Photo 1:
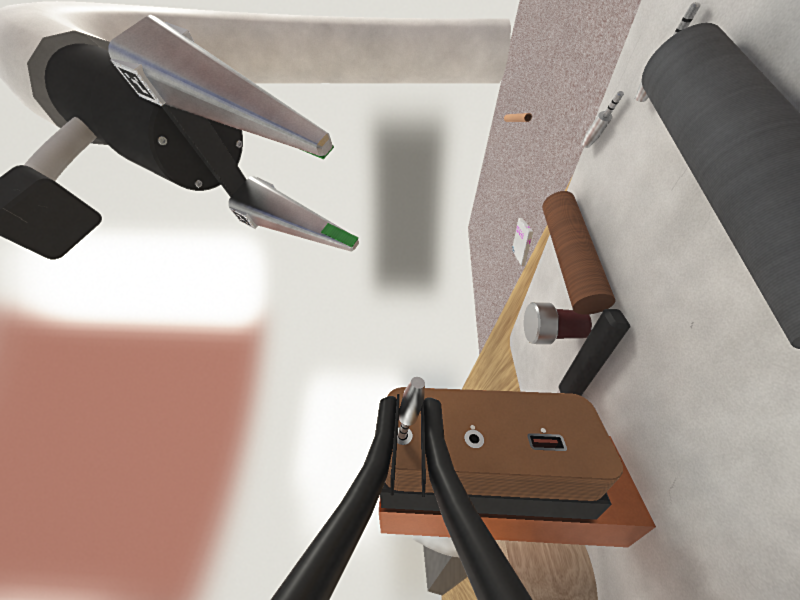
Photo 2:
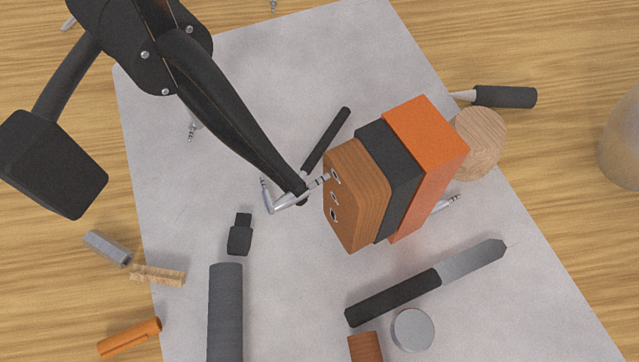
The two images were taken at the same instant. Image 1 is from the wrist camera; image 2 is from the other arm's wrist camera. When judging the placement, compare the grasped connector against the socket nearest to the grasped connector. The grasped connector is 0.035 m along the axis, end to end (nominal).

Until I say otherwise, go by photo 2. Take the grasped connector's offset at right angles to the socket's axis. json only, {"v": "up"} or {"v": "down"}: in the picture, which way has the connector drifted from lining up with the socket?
{"v": "up"}

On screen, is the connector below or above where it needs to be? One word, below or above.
above

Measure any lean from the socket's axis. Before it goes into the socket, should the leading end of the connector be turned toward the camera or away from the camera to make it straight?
away

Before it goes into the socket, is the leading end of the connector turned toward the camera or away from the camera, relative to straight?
toward

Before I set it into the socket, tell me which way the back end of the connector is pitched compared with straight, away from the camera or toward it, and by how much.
Away from the camera by 8°

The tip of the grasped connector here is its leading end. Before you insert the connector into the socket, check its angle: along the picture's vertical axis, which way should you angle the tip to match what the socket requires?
Down

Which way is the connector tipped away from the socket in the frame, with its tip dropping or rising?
rising

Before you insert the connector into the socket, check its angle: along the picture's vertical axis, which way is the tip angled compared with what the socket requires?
Up
